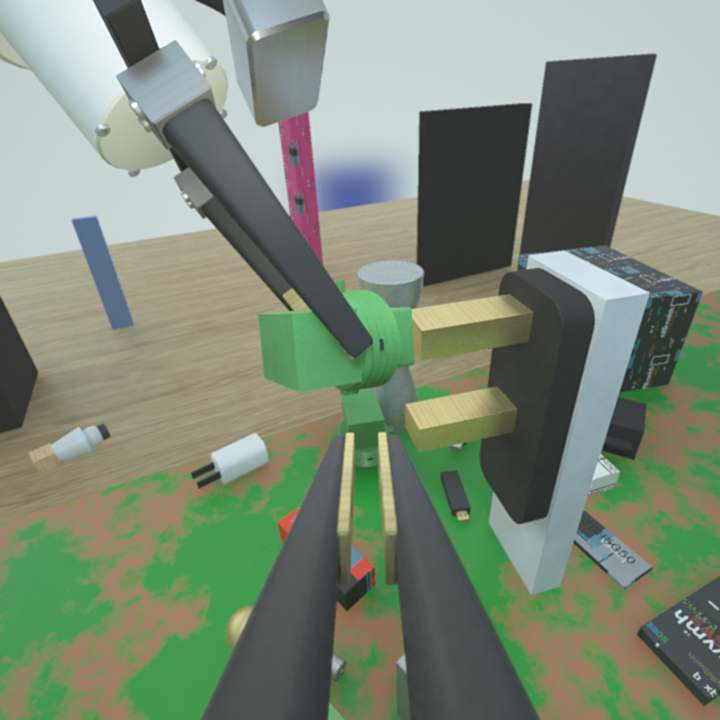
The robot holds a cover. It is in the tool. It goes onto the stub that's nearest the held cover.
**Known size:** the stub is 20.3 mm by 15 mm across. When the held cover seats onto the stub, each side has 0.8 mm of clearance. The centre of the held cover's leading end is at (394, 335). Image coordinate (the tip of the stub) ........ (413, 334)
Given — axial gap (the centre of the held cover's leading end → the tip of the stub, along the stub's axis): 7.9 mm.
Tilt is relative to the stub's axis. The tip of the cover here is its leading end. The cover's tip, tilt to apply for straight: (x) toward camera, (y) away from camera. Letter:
x
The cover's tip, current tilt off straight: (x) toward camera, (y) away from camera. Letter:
y
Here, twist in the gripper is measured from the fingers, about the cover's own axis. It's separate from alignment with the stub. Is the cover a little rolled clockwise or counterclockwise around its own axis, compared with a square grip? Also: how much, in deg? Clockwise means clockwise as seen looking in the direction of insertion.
8° clockwise
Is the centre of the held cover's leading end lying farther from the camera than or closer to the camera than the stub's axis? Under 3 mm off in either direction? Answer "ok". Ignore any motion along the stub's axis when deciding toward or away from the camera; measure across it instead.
ok
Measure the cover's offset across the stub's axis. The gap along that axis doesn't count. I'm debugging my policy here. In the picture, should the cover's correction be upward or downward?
Downward
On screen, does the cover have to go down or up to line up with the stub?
Down
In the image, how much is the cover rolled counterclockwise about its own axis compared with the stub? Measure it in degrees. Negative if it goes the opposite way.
23
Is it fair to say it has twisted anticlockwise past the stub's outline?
Yes
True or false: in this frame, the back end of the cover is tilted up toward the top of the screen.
True
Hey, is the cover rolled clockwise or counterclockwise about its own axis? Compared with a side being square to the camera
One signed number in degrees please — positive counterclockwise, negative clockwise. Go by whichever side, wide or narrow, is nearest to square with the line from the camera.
-6
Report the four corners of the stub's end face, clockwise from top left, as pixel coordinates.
(405, 309), (421, 330), (420, 361), (405, 339)
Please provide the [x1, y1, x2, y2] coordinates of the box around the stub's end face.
[405, 309, 421, 361]
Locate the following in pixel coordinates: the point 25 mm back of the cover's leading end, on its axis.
(343, 341)
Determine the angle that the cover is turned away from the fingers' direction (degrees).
61
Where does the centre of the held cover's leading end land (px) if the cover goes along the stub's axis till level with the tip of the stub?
(411, 332)
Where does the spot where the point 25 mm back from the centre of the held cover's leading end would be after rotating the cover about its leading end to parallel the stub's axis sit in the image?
(338, 344)
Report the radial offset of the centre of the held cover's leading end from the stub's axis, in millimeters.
2.1
